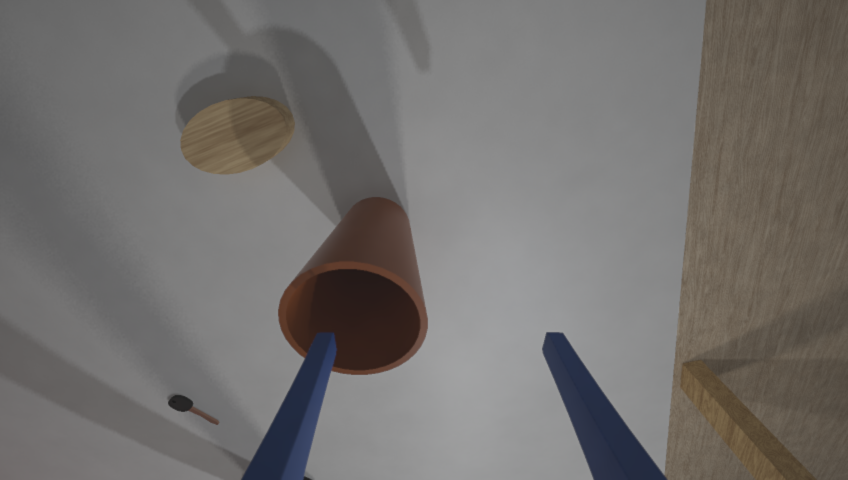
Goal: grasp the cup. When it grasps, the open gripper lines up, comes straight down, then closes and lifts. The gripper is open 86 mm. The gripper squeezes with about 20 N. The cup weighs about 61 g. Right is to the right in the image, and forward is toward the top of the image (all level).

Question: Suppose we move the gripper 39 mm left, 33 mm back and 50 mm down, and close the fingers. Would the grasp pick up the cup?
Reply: No.

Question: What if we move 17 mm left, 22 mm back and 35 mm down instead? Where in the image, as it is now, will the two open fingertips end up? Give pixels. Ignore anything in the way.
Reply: (323, 323) and (483, 323)

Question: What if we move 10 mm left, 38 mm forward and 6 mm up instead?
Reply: (286, 272) and (540, 272)

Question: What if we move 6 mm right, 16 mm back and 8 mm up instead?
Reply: (349, 384) and (557, 382)

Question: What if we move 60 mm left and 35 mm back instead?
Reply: (214, 400) and (402, 398)

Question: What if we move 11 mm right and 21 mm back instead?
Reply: (367, 375) and (560, 374)

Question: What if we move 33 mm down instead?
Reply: (350, 291) and (521, 291)
